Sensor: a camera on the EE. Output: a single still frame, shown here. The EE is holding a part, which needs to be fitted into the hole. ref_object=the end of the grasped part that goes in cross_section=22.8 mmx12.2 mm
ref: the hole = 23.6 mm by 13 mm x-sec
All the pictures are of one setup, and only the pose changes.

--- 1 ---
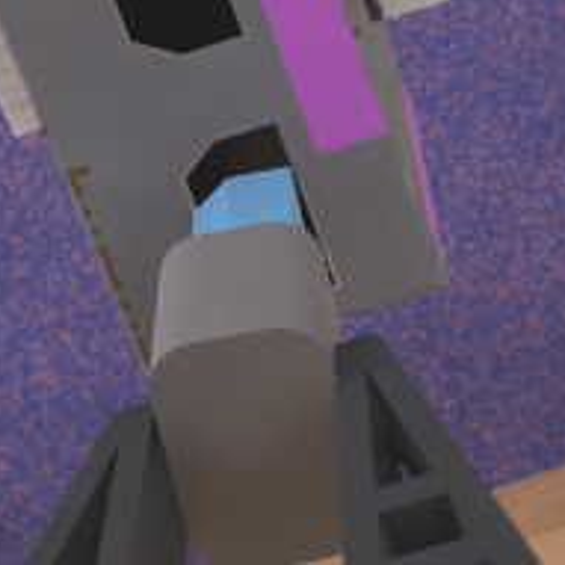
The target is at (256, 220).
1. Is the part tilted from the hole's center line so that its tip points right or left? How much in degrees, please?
0 degrees

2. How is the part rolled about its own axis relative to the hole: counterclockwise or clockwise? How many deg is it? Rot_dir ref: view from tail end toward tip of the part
7 degrees clockwise
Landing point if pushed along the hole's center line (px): (259, 221)

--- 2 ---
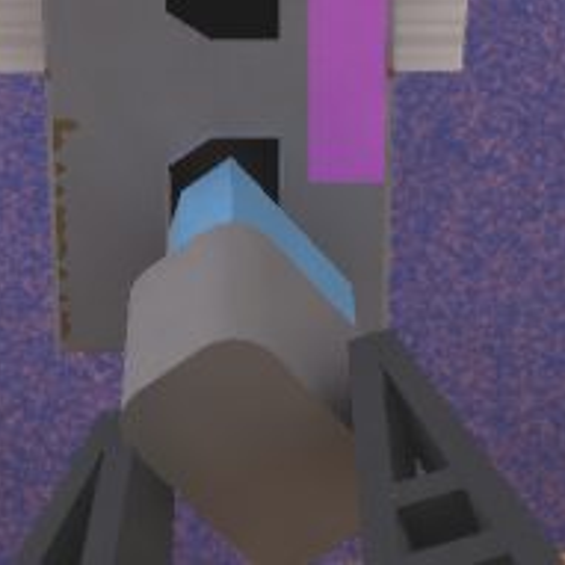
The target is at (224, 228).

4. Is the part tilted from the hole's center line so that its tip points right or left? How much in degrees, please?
2 degrees left

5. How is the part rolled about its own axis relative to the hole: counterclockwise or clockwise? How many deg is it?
39 degrees counterclockwise
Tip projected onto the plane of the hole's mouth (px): (251, 239)

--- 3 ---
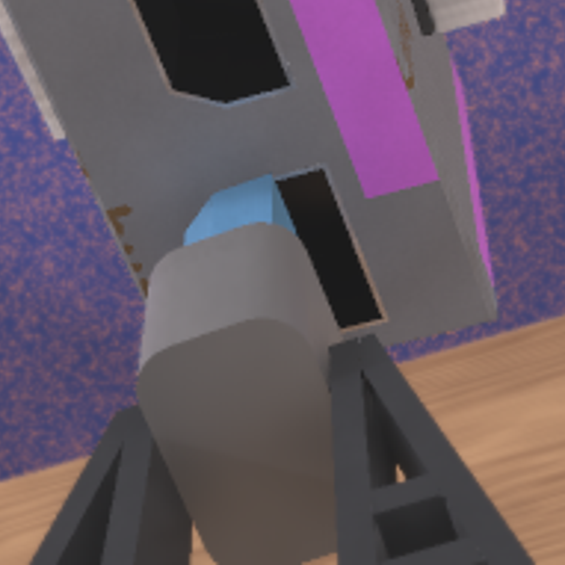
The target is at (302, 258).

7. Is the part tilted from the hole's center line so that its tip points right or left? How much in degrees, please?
1 degree left

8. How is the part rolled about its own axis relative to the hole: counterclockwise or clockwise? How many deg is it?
2 degrees counterclockwise
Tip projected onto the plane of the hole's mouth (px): (258, 255)

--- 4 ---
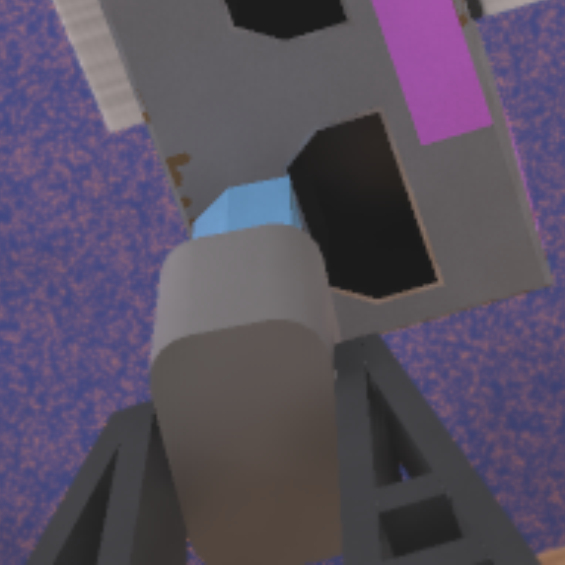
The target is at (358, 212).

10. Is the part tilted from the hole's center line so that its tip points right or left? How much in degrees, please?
2 degrees left

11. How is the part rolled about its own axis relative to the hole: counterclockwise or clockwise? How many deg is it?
7 degrees clockwise
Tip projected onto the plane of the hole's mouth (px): (260, 245)

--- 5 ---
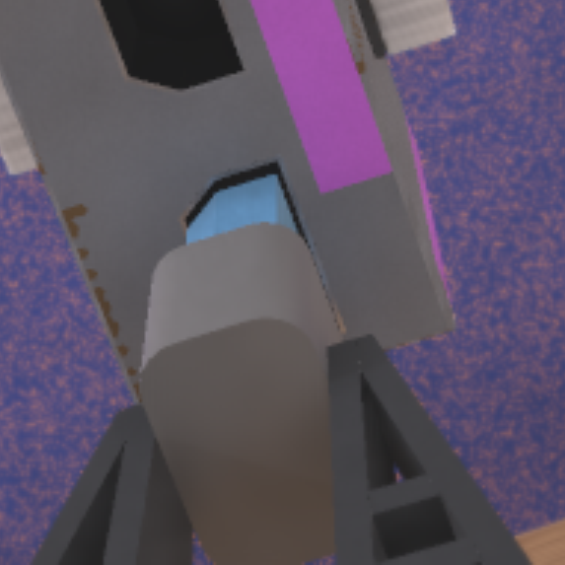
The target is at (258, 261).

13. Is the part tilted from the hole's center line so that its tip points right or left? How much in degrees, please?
0 degrees

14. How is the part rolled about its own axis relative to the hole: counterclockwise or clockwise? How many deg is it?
0 degrees
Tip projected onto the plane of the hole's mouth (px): (258, 261)

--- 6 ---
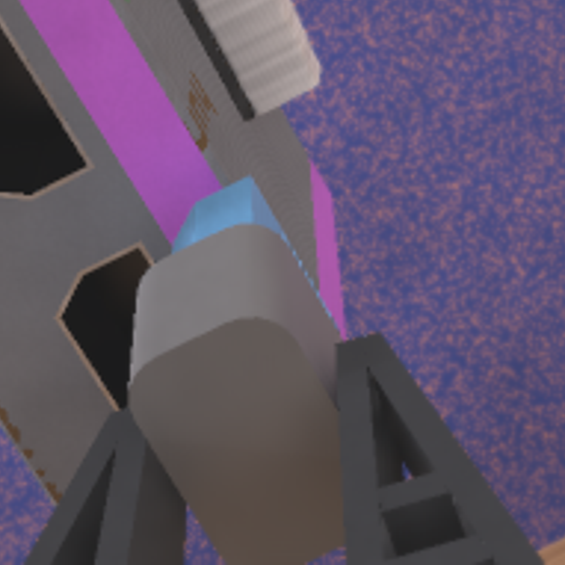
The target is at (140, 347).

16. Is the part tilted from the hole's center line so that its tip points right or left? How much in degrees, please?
1 degree left

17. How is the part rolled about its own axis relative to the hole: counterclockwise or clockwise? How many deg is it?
1 degree clockwise
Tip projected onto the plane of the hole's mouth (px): (249, 268)

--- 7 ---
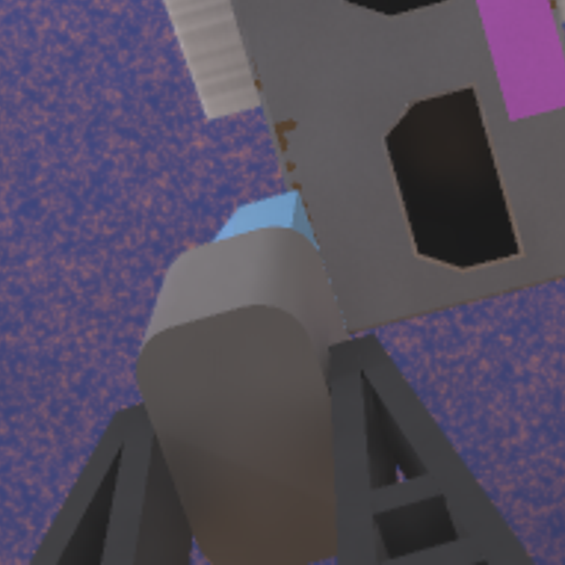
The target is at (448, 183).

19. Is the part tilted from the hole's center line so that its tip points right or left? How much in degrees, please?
3 degrees right

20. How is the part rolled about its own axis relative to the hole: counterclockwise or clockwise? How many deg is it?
2 degrees counterclockwise
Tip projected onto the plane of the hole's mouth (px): (284, 223)
